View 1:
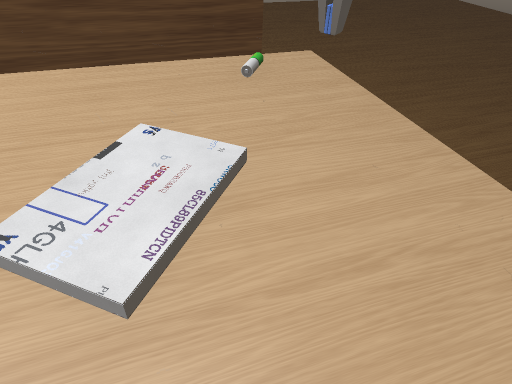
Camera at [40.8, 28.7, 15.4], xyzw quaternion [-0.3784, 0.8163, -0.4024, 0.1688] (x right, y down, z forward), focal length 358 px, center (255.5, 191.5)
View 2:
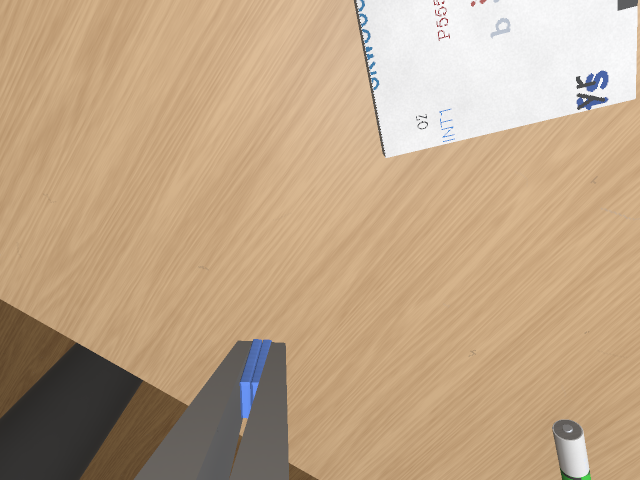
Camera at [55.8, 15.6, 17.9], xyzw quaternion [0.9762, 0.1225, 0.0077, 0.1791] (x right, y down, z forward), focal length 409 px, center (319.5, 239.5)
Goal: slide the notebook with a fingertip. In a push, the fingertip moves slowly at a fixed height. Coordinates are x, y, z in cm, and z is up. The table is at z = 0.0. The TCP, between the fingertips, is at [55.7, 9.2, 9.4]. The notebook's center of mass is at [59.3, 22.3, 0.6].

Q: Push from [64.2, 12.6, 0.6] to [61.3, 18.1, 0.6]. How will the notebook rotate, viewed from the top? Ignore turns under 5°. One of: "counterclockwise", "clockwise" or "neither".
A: neither
